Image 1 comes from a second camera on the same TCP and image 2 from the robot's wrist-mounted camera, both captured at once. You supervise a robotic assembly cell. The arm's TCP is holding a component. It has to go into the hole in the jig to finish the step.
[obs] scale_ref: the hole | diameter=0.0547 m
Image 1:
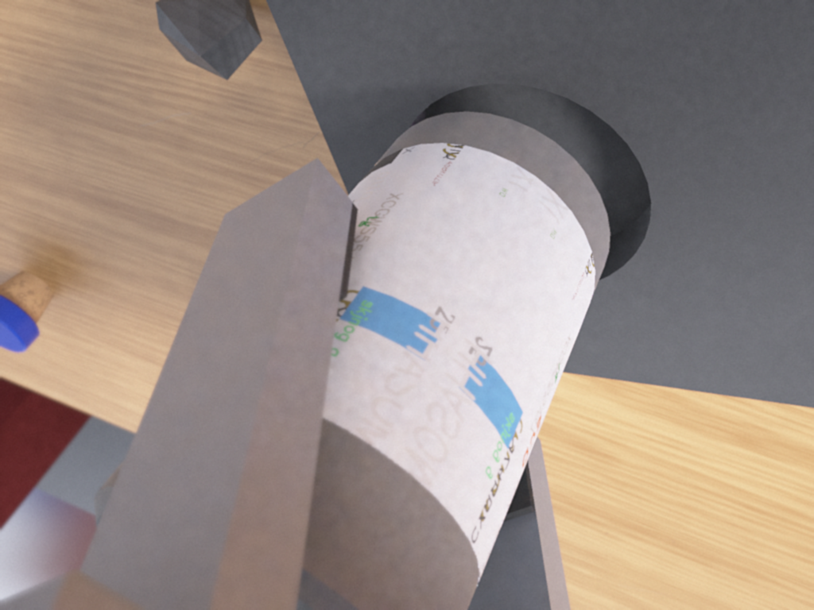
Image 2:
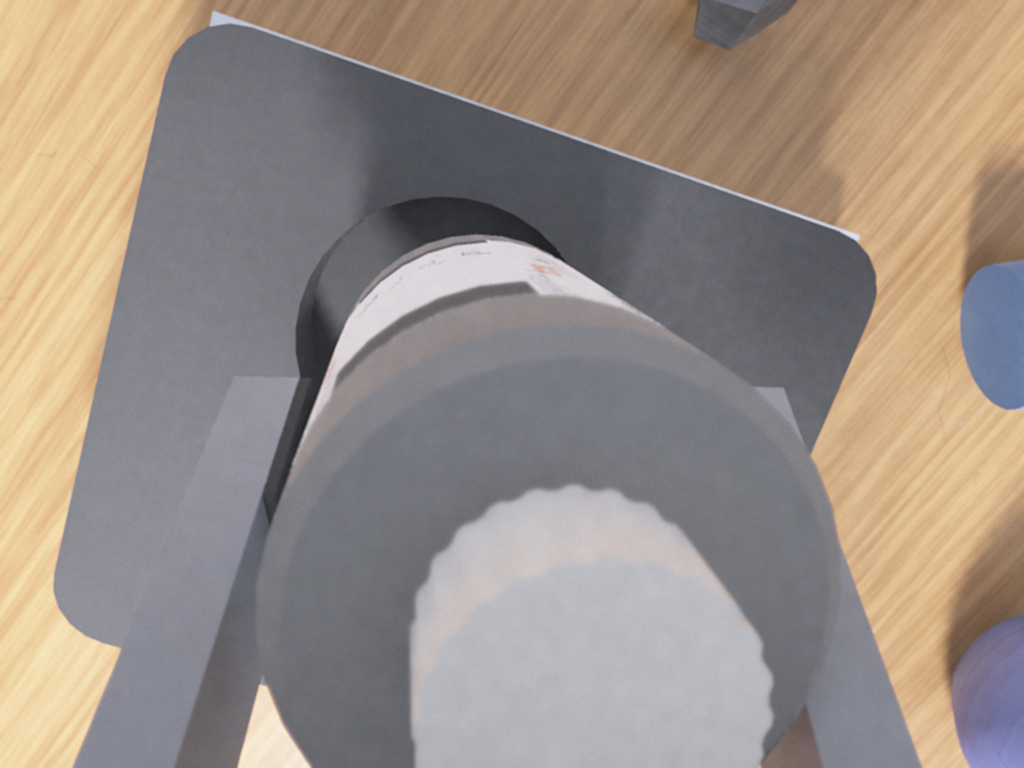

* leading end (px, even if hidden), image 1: (490, 216)
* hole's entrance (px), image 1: (517, 199)
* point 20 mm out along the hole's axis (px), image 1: (487, 263)
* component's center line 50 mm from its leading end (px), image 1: (374, 409)
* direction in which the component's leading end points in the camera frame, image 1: [0.43, -0.66, 0.62]
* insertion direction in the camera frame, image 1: [0.38, -0.72, 0.58]
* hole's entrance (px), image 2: (444, 347)
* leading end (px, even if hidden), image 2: (477, 373)
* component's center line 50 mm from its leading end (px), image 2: (511, 475)
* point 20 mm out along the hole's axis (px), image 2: (439, 373)
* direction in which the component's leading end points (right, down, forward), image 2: [-0.12, -0.25, 0.96]
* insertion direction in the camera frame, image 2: [-0.03, -0.25, 0.97]
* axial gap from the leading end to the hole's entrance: 13 mm
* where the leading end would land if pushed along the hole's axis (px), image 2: (477, 356)
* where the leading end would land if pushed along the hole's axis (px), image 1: (510, 175)
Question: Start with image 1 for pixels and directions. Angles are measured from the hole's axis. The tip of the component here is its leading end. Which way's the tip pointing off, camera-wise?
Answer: Away from the camera.
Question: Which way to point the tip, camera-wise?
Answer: Toward the camera.
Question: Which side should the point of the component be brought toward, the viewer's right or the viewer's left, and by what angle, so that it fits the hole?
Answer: The viewer's left, 4°
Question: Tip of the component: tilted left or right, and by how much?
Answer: Right by 4°
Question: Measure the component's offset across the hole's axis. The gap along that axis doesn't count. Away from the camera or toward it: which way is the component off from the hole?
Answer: toward
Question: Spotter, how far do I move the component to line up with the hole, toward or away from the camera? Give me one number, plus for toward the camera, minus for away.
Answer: -5 mm
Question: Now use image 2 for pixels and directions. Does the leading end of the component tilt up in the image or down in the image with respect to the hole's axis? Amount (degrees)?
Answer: 0 degrees
